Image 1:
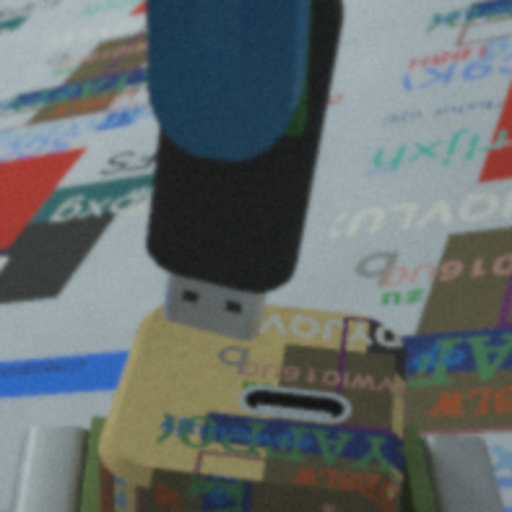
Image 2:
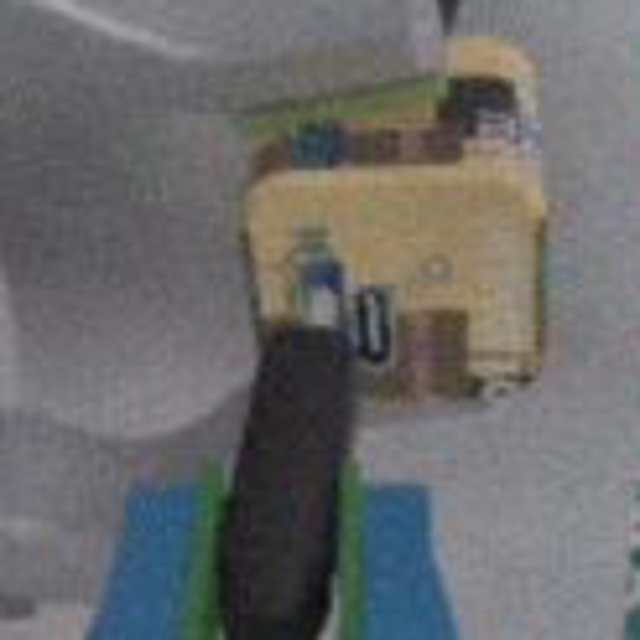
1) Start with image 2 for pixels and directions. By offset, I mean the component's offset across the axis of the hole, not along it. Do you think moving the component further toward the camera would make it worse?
Yes
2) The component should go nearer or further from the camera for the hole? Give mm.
Further, 7 mm.
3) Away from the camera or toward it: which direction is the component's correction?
Away from the camera.
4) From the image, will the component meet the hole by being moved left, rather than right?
No
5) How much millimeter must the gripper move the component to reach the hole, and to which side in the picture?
5 mm to the right
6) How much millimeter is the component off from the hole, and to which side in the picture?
5 mm to the left
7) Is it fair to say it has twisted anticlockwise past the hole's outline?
No
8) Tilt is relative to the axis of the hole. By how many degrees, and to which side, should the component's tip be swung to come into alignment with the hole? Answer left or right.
2 degrees, left
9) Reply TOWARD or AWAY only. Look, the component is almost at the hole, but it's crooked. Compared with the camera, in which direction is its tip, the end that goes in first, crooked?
TOWARD
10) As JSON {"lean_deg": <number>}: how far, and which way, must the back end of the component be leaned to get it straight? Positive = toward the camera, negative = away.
{"lean_deg": 7}
